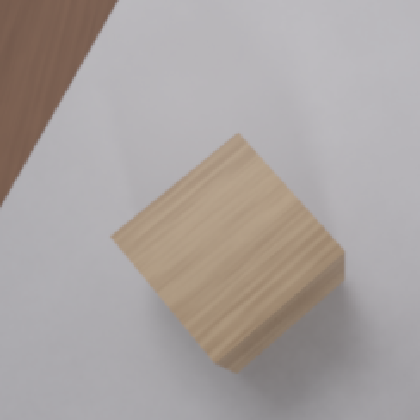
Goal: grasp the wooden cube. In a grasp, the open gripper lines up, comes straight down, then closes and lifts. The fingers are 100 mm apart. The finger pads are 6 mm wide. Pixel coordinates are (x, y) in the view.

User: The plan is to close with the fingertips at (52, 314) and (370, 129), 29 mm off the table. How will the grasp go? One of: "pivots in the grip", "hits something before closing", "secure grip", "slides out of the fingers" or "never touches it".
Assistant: secure grip
